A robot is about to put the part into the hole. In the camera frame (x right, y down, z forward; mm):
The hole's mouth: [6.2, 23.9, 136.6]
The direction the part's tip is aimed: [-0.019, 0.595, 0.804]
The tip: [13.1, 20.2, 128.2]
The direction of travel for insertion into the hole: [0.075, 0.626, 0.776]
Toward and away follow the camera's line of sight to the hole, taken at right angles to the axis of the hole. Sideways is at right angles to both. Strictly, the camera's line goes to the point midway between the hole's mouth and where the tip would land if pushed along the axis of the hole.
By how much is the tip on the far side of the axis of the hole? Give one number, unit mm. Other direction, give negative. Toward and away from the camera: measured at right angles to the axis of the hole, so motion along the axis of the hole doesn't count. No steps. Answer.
-2.3
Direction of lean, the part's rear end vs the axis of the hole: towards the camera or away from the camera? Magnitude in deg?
towards, 2°
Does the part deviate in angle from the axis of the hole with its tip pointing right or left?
left
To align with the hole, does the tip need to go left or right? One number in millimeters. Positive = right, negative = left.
-7.6
